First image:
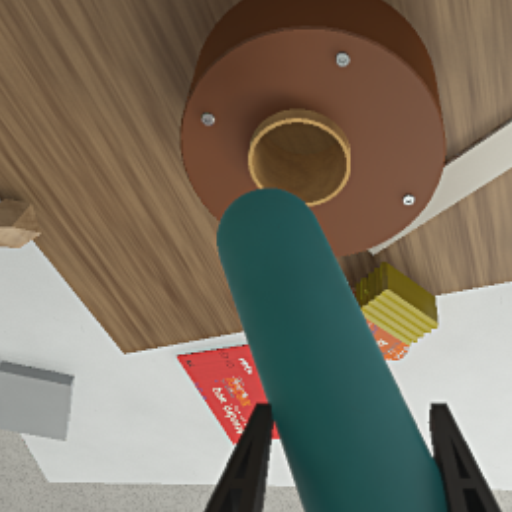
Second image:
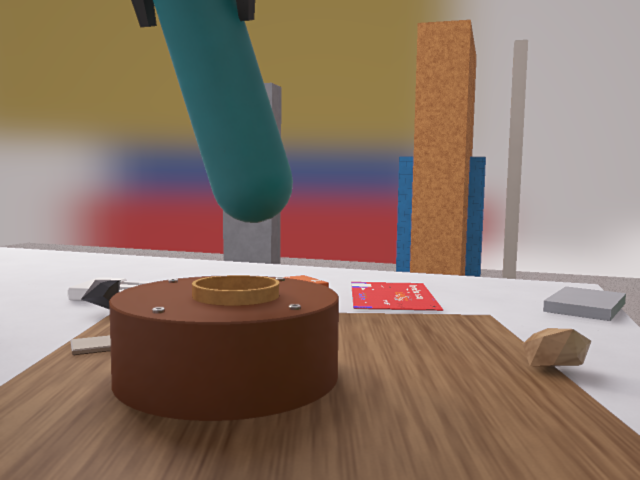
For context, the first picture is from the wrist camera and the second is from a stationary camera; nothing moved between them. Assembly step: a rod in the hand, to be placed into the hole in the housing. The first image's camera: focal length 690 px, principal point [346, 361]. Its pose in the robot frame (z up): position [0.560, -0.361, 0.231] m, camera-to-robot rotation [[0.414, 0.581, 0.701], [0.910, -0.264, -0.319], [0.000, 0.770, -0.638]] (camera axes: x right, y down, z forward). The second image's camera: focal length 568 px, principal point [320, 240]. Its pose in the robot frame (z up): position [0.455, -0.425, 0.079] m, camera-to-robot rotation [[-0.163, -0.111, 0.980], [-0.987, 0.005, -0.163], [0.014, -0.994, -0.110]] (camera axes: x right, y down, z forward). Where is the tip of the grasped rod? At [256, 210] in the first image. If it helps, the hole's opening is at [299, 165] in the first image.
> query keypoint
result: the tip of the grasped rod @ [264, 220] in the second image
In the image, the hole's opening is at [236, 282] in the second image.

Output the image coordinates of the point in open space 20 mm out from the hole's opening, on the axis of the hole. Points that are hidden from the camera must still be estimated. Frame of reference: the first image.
[296, 203]
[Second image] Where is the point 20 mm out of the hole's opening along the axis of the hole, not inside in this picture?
[236, 230]
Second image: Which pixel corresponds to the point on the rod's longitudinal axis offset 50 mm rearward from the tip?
[224, 93]
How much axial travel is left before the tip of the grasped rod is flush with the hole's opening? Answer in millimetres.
24.4 mm
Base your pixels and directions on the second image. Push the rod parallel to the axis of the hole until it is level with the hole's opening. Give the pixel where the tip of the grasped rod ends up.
[264, 284]
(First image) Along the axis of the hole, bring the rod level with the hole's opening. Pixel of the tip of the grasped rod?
[263, 162]
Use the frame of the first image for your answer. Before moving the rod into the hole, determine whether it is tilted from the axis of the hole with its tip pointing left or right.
left
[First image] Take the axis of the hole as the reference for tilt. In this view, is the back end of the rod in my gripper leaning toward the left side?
No
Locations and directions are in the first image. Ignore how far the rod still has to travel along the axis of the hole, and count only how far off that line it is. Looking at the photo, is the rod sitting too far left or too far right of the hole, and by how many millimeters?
Too far left, 11.8 mm
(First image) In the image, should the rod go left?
No
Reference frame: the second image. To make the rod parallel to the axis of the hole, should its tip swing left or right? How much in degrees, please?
left, 17.1°
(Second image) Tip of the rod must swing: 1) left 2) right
1
